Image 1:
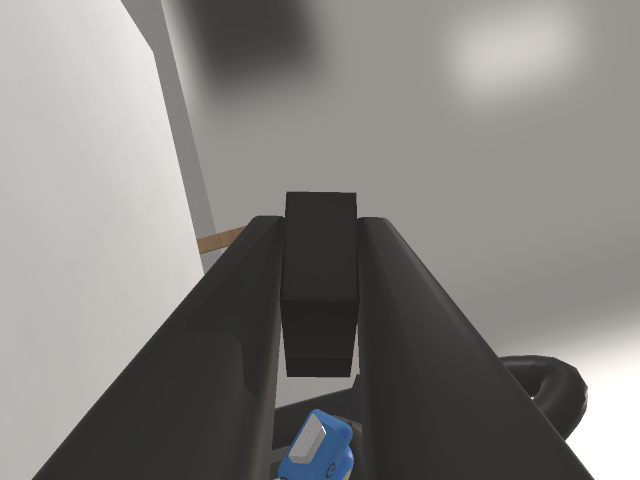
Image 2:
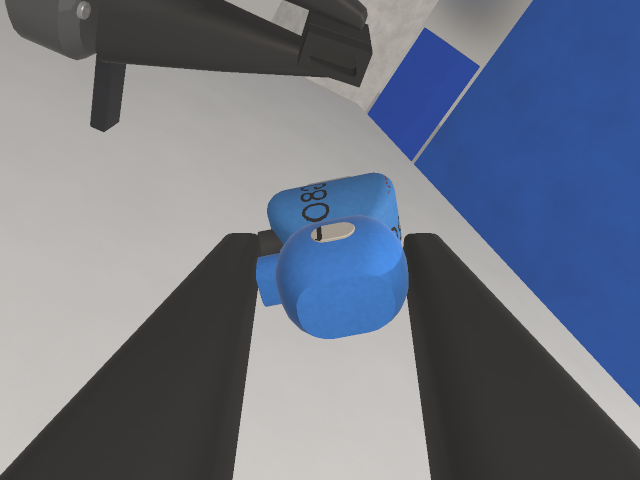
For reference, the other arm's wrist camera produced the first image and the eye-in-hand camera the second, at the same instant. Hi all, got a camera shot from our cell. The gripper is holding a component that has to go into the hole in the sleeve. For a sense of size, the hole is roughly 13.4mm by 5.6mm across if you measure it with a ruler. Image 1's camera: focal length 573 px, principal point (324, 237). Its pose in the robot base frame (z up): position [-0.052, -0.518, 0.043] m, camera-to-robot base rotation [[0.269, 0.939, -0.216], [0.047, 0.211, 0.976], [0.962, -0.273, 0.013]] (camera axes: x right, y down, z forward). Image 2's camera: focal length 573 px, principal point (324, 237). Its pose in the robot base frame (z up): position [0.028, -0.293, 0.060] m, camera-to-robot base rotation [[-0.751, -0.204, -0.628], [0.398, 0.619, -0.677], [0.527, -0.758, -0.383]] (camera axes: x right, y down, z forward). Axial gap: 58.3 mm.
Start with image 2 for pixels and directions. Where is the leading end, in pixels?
(330, 190)
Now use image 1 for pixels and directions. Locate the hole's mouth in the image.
(319, 326)
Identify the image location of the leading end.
(307, 437)
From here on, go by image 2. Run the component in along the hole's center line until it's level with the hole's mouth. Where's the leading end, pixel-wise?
(331, 69)
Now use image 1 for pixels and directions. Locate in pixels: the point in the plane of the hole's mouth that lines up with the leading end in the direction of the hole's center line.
(303, 326)
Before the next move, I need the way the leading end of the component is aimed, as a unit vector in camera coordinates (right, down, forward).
[-0.15, -0.59, -0.79]
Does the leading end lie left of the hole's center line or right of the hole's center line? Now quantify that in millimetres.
3 mm left
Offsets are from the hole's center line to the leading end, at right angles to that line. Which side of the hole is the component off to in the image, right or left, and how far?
Left, 3 mm
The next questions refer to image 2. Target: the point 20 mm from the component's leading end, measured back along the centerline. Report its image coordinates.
(337, 243)
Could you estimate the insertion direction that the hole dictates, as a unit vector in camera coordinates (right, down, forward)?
[0.01, -0.61, 0.79]
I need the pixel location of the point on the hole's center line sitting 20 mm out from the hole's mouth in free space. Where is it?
(334, 91)
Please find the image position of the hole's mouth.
(334, 60)
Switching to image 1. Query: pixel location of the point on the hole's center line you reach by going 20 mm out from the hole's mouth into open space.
(318, 375)
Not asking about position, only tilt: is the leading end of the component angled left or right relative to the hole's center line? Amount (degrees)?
10 degrees left
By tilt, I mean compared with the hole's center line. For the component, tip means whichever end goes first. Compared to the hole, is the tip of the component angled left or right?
Left.
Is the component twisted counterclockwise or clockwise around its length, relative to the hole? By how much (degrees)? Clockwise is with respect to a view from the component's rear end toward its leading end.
29 degrees counterclockwise
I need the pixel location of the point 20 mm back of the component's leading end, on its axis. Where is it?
(320, 460)
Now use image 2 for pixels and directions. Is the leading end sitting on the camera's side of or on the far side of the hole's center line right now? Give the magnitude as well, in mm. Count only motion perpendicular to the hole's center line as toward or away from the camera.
2 mm to the far side
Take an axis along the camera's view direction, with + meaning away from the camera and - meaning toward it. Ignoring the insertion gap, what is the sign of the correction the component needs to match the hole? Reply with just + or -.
-
